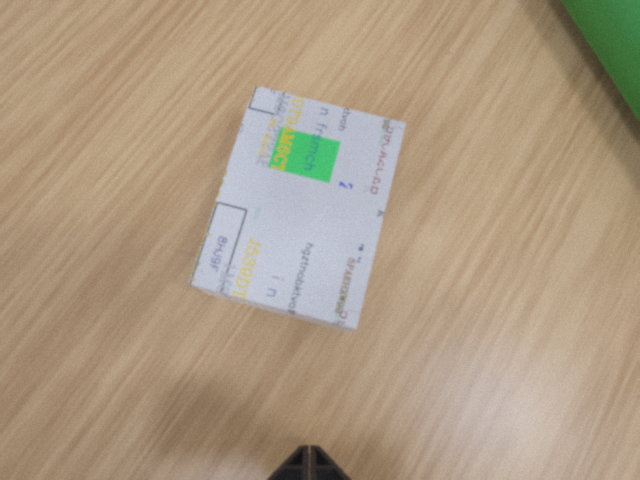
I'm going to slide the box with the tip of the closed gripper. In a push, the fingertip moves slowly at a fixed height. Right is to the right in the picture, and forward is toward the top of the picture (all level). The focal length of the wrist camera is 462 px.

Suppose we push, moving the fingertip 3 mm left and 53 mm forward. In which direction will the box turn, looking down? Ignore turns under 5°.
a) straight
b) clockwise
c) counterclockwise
a

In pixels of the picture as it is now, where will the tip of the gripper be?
[301, 280]

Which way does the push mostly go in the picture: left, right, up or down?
up

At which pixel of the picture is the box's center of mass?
[302, 211]
